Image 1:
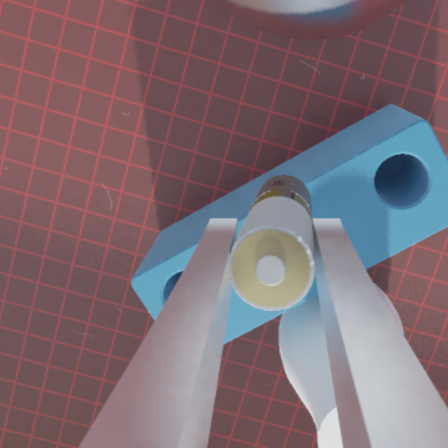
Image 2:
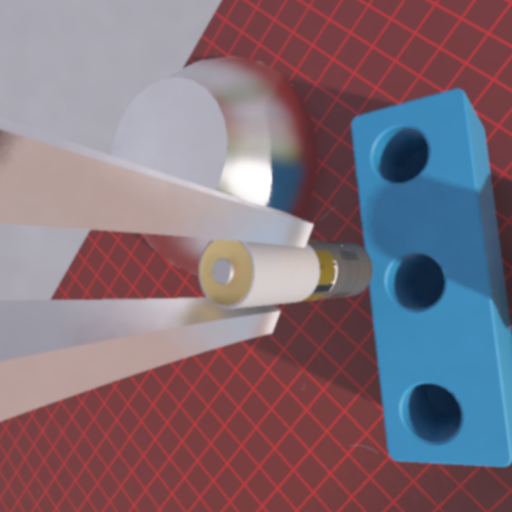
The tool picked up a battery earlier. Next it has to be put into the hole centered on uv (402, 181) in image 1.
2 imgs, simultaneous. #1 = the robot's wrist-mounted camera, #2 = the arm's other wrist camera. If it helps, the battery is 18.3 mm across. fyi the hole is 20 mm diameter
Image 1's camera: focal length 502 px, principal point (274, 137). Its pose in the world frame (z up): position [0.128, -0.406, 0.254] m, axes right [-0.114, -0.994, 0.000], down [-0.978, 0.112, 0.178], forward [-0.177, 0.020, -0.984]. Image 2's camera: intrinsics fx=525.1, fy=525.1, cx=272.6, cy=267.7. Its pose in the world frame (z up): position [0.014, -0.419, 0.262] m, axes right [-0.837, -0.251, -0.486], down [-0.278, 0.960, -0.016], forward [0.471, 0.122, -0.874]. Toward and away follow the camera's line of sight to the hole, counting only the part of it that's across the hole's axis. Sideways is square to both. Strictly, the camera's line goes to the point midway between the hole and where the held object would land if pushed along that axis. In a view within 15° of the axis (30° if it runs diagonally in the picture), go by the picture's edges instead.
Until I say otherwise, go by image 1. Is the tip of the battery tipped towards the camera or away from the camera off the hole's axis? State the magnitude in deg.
6° away
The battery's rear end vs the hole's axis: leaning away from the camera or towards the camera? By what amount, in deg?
6° towards
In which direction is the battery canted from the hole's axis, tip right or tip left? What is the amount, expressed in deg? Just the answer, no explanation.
1° right
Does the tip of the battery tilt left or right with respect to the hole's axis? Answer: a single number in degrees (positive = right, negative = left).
1
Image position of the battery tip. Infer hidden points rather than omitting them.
(284, 201)
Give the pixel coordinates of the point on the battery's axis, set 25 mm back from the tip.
(280, 220)
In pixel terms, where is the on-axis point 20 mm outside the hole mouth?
(417, 197)
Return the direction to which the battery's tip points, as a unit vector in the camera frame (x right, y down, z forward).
[0.06, -0.09, 0.99]
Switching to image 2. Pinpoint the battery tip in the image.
(348, 269)
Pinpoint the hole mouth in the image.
(399, 154)
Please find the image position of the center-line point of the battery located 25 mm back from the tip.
(310, 270)
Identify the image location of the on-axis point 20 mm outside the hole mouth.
(382, 141)
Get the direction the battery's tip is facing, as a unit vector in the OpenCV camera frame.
[0.58, -0.01, 0.82]
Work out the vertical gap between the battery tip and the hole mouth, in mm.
14
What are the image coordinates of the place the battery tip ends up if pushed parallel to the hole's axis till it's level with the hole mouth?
(362, 270)
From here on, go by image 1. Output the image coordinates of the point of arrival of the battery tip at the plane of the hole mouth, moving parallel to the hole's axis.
(283, 189)
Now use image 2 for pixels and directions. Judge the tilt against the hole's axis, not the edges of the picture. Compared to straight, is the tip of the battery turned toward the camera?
Yes
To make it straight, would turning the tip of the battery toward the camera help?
No
